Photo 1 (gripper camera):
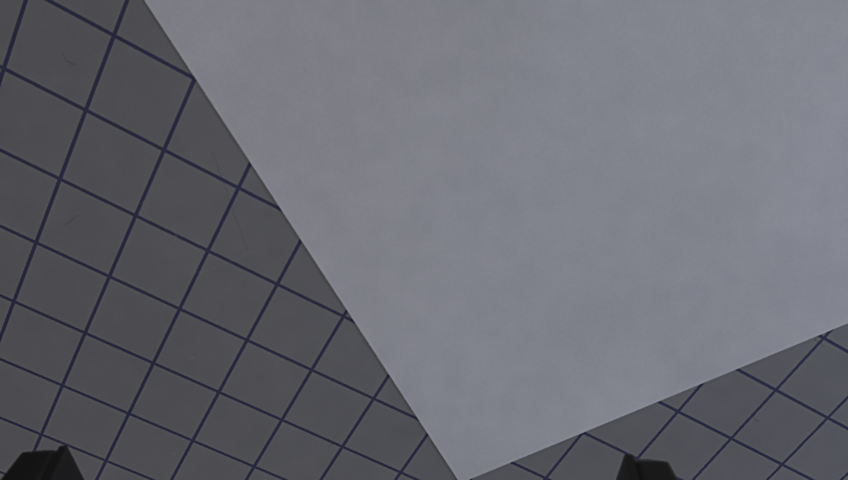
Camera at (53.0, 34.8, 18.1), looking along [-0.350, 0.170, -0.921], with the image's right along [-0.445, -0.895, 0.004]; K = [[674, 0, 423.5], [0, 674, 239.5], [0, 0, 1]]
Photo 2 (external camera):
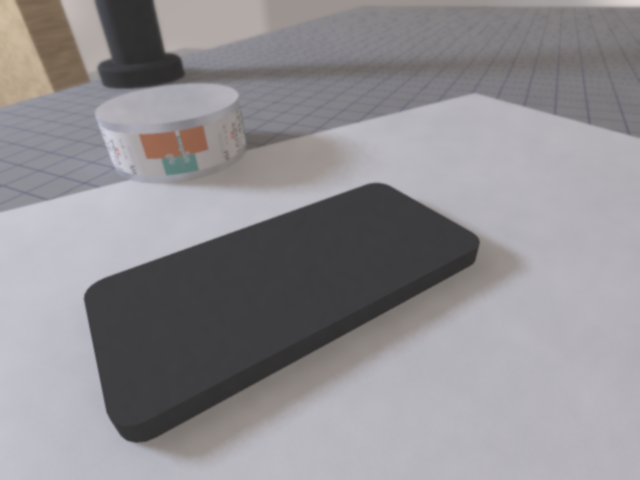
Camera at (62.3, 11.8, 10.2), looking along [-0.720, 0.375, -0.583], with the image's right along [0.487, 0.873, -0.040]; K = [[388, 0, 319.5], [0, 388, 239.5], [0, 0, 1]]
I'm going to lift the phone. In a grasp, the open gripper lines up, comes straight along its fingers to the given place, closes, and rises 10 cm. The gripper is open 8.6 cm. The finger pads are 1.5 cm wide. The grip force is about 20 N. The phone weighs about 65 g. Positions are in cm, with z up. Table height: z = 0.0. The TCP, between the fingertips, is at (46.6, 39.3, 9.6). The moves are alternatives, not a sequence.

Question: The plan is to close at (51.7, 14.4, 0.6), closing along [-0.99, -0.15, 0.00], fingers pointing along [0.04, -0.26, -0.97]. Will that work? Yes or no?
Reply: Yes

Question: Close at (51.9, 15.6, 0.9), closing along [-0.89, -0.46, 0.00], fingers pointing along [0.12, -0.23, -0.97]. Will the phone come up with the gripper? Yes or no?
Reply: No

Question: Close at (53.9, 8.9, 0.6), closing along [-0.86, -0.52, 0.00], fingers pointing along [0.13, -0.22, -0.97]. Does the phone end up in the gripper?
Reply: No

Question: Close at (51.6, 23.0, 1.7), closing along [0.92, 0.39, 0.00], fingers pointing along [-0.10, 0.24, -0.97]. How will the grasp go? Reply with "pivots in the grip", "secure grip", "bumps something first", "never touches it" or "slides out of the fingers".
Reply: never touches it

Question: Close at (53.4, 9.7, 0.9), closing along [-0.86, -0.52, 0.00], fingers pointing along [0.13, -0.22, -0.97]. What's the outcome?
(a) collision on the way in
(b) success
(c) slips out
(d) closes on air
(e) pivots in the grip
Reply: c

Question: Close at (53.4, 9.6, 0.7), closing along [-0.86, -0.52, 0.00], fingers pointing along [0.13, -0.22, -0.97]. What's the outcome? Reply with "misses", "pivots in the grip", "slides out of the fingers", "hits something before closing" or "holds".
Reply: slides out of the fingers

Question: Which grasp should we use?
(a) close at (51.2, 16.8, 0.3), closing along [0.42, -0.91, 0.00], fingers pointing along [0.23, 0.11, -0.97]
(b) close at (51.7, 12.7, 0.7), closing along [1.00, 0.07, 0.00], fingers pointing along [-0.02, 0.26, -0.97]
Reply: (b)

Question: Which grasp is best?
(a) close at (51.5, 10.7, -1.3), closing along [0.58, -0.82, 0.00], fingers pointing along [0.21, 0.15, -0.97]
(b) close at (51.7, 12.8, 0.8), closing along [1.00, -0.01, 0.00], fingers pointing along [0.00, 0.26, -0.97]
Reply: (b)
